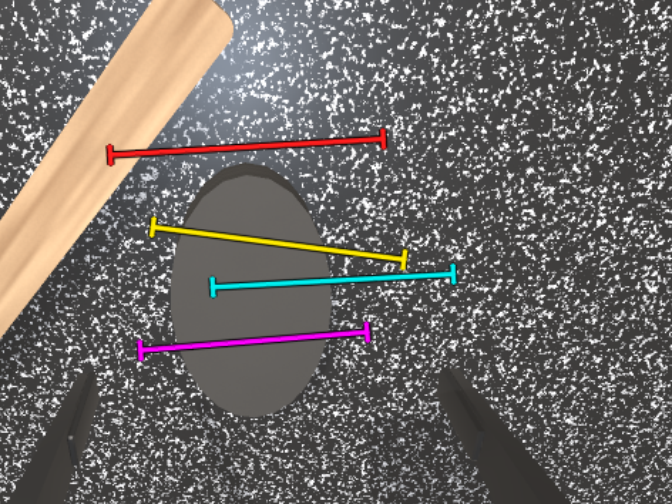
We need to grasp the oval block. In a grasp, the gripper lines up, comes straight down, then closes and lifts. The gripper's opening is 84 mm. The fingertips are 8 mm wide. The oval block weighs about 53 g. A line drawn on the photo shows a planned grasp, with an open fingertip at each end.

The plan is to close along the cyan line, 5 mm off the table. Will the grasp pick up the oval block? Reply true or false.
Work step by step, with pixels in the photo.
Open fingertips: [212, 287] and [453, 274]
Way in: a finger hits the oval block at [212, 309].
Answer: false
